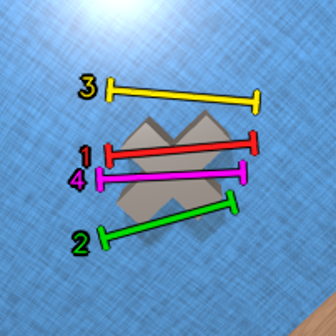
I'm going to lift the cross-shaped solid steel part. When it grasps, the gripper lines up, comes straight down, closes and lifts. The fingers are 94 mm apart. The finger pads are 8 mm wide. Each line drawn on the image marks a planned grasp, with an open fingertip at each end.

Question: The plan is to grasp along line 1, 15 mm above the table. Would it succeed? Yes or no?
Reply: Yes
